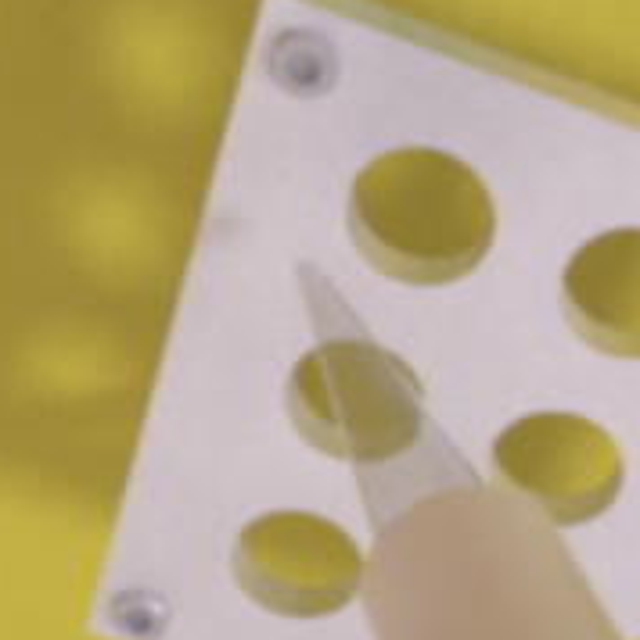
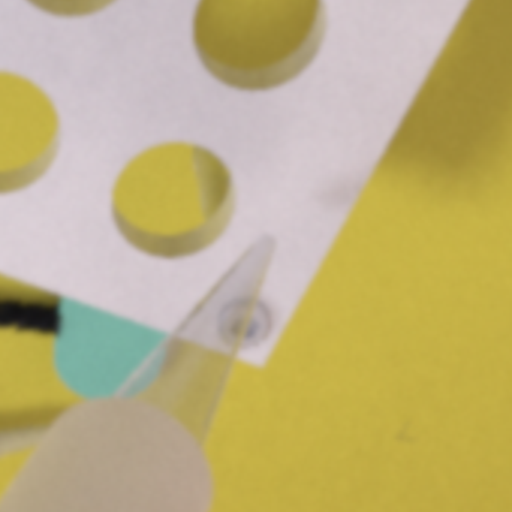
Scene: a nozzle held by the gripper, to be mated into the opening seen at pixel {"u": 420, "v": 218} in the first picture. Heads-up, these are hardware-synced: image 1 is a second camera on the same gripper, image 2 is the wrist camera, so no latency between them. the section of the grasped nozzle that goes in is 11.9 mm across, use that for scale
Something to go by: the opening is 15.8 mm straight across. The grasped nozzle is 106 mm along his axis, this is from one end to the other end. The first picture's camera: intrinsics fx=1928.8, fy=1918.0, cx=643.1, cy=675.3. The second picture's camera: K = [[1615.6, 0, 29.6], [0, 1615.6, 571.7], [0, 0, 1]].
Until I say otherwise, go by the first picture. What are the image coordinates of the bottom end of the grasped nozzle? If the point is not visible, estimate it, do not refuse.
(306, 269)

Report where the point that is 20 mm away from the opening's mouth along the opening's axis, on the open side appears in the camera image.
(401, 305)

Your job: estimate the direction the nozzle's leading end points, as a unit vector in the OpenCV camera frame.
[-0.35, -0.60, 0.72]

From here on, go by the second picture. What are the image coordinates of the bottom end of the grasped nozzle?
(266, 242)

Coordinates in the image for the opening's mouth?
(173, 201)

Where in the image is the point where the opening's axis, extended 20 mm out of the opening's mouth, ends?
(185, 276)

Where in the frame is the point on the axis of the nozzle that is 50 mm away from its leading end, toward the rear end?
(141, 449)

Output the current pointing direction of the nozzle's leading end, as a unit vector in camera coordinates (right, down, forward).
[0.35, -0.55, 0.76]

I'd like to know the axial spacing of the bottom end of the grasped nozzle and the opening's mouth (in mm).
11.8 mm

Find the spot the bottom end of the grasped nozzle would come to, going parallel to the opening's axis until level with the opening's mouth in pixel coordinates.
(255, 200)

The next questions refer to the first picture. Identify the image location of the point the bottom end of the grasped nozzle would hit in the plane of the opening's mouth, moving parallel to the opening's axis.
(321, 219)

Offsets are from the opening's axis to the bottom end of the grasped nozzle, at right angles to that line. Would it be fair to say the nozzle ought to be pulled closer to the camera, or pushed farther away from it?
pulled

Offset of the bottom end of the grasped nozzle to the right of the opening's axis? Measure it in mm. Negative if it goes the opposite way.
-9.7

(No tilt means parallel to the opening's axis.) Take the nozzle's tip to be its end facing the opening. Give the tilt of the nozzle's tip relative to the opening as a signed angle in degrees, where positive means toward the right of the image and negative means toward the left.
-20°
